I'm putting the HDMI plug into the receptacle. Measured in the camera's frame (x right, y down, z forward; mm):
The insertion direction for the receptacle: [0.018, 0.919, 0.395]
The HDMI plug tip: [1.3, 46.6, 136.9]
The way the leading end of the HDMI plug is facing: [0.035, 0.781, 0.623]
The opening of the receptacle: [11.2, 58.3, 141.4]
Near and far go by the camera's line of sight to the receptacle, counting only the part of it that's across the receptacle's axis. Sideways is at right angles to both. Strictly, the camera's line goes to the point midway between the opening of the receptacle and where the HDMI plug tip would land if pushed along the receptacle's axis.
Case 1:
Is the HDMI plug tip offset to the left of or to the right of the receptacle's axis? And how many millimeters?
Left, 9.7 mm
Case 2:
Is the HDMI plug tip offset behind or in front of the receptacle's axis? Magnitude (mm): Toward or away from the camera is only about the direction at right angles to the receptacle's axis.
Behind, 0.1 mm
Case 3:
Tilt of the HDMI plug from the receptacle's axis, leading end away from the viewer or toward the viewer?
Away
